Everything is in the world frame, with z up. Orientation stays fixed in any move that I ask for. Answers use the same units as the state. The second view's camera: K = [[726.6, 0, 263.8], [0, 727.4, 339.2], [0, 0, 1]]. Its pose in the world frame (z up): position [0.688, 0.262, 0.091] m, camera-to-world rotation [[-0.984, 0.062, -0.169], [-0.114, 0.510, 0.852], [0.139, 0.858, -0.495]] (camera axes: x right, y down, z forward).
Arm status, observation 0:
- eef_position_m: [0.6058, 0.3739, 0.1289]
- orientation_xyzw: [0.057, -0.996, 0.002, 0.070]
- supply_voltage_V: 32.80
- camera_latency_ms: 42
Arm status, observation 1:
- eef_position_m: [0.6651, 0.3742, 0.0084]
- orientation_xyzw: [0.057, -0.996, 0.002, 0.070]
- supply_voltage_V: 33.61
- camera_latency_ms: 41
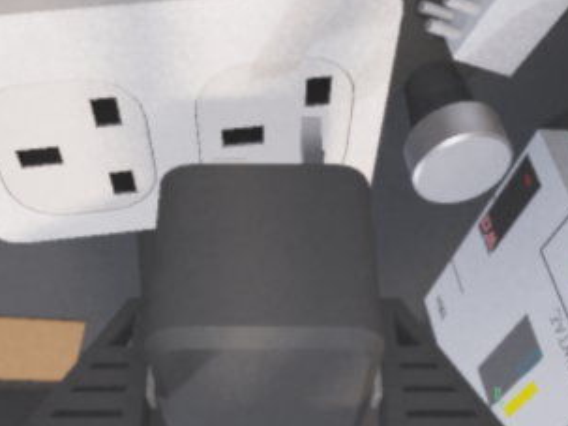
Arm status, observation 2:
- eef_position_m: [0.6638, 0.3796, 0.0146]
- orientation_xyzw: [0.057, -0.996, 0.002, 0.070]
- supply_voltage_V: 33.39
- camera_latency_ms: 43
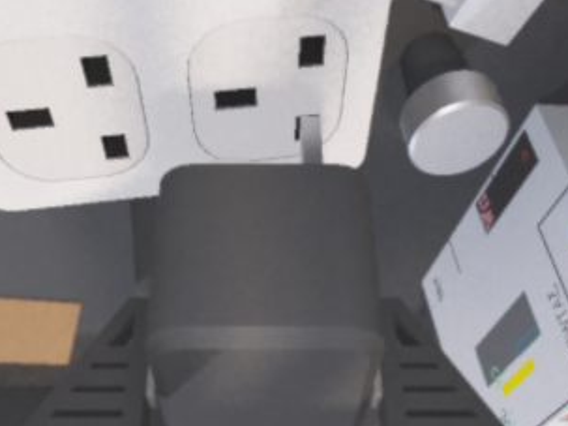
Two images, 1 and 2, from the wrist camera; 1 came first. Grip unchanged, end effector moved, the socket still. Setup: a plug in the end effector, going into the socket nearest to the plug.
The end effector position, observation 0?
[0.6058, 0.3739, 0.1289]
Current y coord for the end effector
0.3796
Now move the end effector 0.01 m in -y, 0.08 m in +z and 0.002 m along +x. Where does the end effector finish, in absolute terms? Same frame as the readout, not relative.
[0.6658, 0.3696, 0.0946]
